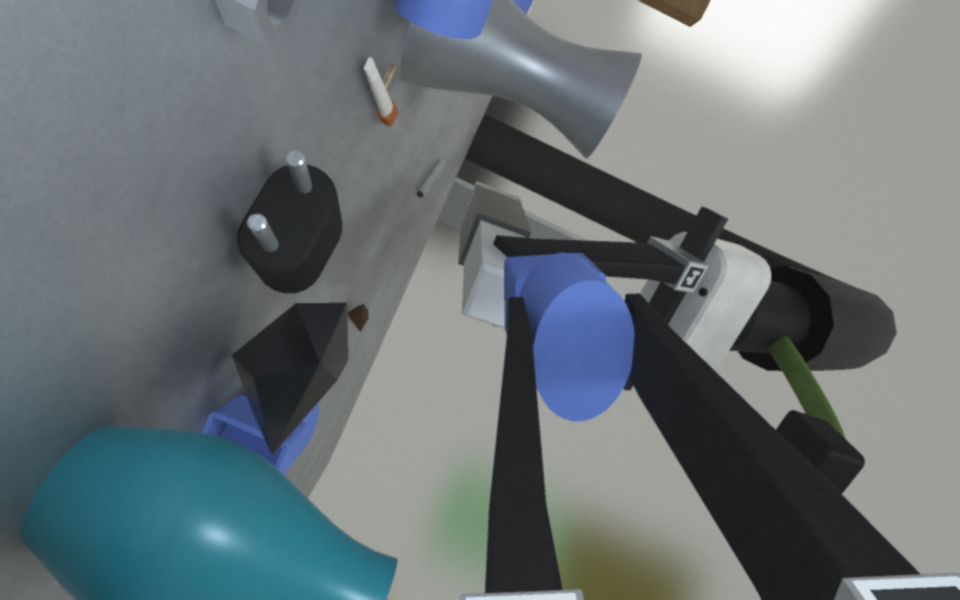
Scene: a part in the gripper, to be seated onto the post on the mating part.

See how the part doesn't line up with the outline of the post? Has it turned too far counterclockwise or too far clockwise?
counterclockwise

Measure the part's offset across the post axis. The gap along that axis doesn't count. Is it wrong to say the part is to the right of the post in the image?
No

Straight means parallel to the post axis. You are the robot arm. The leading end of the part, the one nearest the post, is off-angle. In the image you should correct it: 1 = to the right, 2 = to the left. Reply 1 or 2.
1

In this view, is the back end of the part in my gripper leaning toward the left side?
No

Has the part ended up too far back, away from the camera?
No

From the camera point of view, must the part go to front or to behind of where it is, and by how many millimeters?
To behind, 6 mm

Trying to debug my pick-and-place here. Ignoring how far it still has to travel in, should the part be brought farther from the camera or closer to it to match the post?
Farther
